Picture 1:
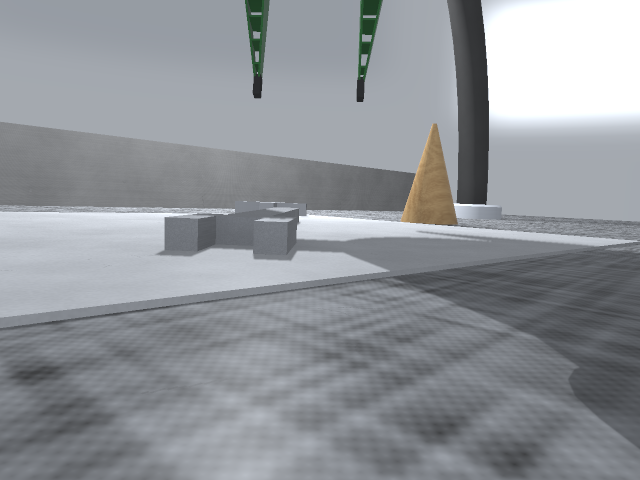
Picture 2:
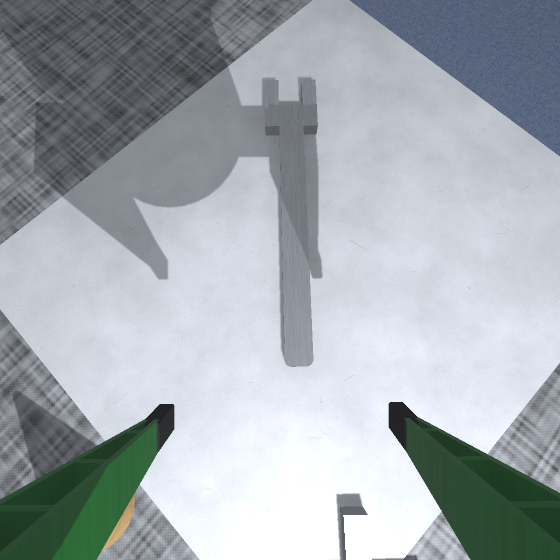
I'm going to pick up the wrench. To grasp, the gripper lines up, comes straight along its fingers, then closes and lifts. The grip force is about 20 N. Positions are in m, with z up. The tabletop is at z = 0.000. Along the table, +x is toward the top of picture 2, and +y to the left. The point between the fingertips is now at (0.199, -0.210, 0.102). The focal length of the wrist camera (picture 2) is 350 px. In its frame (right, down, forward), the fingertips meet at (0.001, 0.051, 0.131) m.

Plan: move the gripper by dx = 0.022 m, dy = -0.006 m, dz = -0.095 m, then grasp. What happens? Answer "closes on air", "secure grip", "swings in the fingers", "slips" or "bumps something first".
swings in the fingers
